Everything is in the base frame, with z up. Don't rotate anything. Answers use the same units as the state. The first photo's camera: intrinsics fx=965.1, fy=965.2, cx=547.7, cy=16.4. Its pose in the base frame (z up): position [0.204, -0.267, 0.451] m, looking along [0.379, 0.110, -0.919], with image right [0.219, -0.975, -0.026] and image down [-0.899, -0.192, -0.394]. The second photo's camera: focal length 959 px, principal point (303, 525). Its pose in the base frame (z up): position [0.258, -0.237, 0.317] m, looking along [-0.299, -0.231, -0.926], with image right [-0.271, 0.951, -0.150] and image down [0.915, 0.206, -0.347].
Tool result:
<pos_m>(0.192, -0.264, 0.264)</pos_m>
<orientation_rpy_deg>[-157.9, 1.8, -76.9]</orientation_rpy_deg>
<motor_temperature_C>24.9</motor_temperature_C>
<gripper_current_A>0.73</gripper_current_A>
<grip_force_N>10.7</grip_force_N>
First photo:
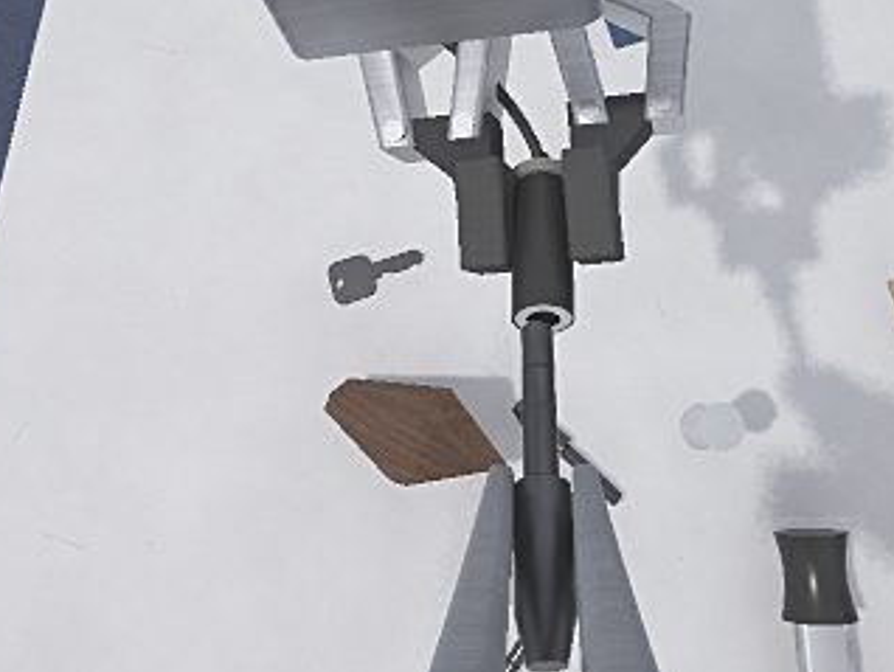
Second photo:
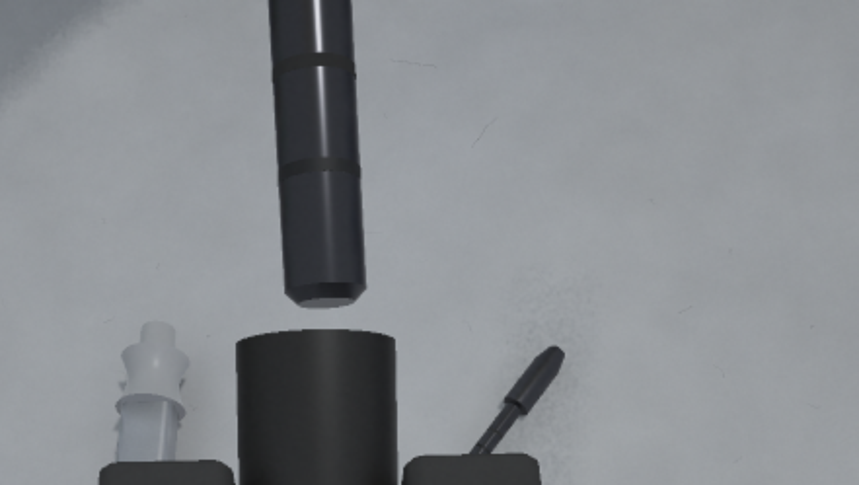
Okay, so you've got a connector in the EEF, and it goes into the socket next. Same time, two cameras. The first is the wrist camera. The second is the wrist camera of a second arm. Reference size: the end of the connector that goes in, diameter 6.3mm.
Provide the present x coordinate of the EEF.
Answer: 0.192
